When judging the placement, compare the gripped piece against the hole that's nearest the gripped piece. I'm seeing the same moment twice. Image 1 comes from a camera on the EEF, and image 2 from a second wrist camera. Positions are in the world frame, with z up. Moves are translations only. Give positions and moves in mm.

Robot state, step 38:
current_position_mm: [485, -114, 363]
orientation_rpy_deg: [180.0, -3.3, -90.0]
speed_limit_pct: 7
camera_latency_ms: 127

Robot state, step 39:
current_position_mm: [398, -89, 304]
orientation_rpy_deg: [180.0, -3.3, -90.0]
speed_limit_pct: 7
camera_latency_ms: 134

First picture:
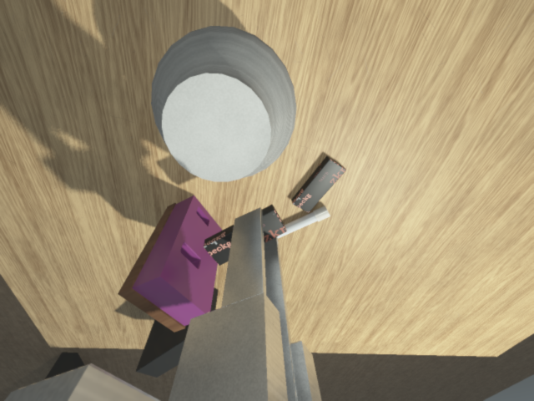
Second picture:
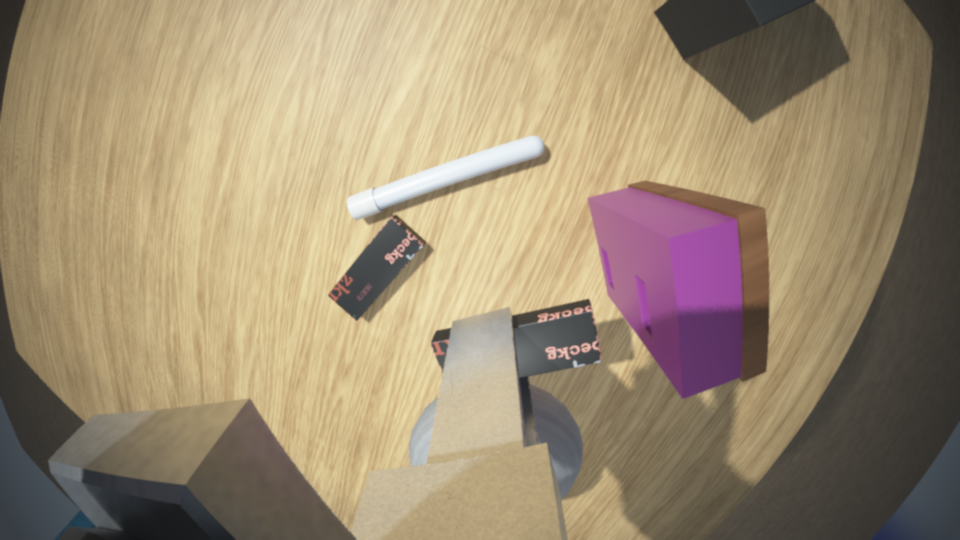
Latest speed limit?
7%

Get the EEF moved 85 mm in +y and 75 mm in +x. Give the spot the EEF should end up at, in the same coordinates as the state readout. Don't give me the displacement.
[473, -4, 304]
